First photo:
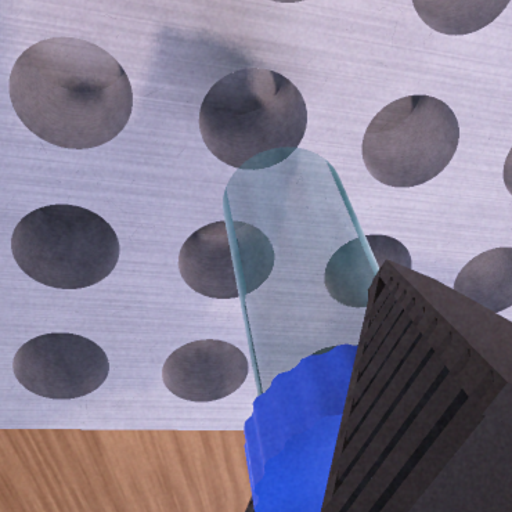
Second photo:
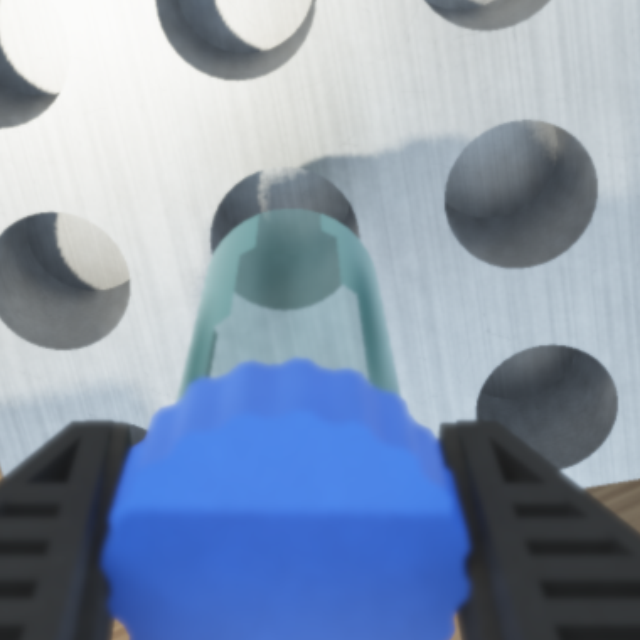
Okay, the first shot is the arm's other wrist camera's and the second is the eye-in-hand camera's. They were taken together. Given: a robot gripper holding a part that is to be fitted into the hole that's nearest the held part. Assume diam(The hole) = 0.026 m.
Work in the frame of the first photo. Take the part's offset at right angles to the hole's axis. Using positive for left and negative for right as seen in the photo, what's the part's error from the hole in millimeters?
-1.1 mm

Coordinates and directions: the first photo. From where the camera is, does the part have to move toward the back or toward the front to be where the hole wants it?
front

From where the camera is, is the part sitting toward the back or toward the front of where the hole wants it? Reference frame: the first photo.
back
